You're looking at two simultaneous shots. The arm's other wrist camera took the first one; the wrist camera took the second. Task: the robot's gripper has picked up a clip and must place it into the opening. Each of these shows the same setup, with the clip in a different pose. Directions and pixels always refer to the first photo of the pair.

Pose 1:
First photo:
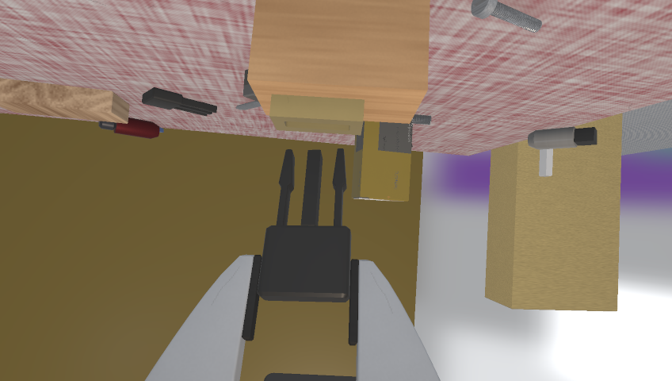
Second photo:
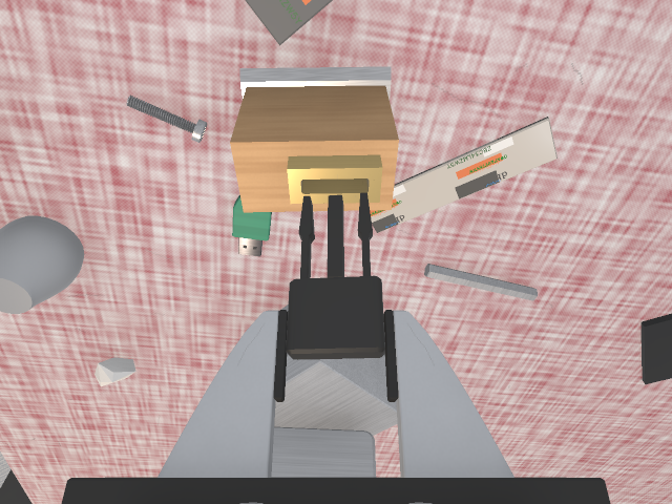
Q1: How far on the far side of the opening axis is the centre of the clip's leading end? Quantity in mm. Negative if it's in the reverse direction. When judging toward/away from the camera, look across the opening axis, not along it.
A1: 1.8
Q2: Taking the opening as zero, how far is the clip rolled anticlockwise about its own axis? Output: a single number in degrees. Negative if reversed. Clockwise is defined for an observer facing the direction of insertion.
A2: 6
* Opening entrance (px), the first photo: (317, 126)
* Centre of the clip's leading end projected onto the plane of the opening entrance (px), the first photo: (317, 127)

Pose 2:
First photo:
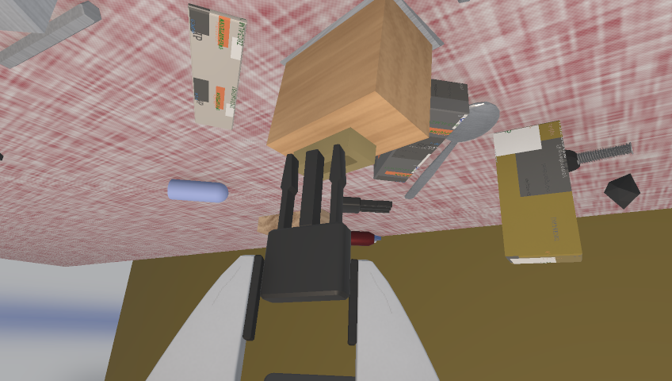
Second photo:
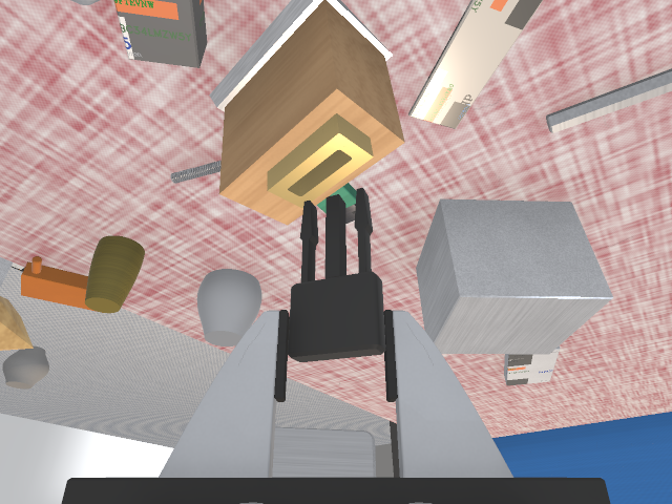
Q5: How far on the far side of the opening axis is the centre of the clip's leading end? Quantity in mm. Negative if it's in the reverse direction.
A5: -10.6
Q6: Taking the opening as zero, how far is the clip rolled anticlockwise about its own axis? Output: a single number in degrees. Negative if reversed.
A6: -22
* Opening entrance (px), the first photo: (330, 166)
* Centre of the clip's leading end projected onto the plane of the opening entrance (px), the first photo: (316, 150)

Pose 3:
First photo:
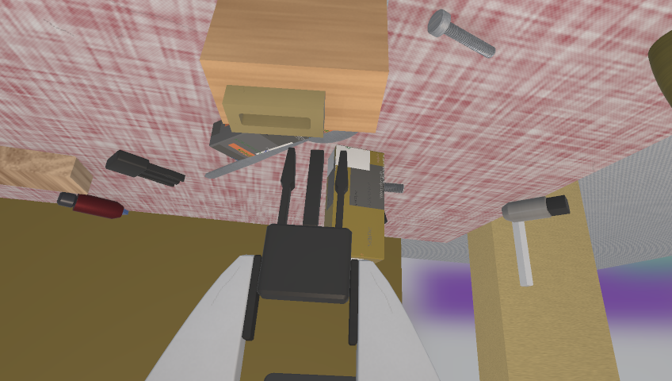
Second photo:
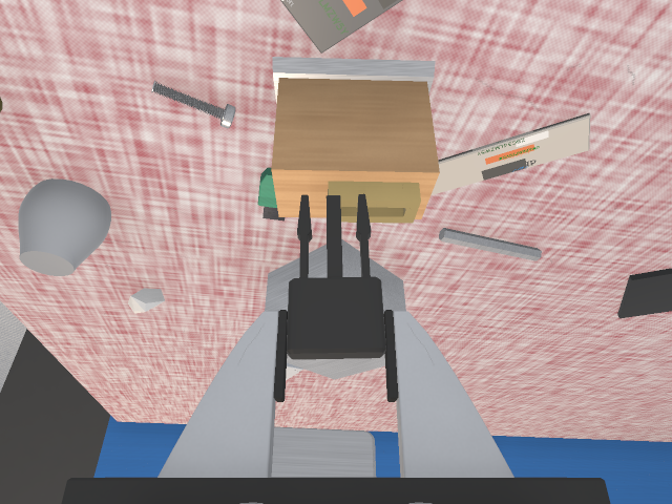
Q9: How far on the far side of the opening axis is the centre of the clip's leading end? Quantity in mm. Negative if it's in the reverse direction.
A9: 10.8
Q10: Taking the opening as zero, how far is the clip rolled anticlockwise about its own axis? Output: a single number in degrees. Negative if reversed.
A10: 2
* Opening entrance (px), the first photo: (275, 121)
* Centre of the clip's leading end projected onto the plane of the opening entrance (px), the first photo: (318, 145)

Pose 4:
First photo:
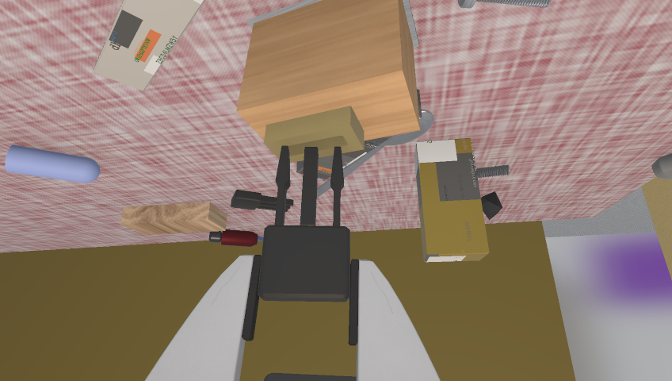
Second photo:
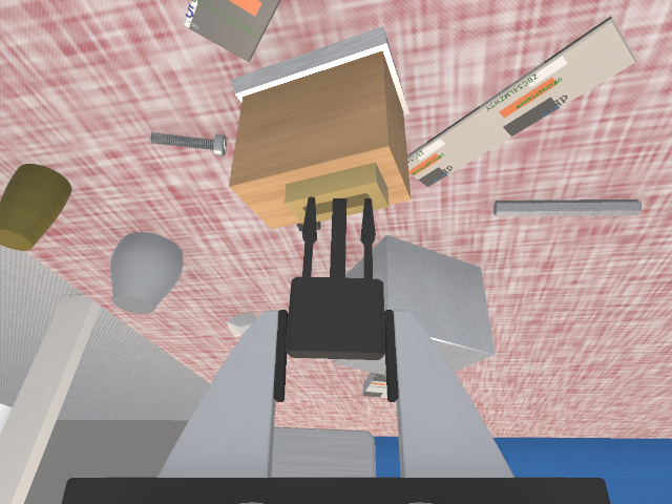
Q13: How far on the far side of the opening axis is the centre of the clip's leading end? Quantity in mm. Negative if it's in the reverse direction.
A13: 2.1
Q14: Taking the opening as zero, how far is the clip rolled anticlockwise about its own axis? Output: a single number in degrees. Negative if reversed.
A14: -22
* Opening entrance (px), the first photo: (314, 146)
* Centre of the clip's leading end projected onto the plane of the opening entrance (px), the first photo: (311, 149)
